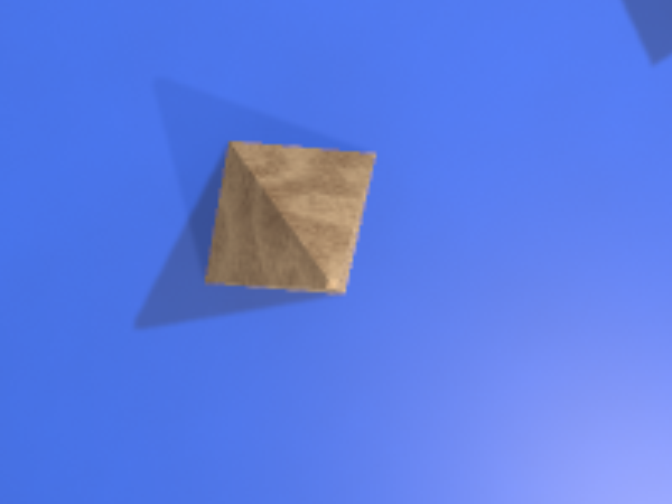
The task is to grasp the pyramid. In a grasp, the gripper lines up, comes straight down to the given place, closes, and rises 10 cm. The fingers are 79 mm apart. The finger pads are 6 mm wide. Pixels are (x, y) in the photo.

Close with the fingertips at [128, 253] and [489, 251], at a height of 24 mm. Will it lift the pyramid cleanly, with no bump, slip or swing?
Yes.
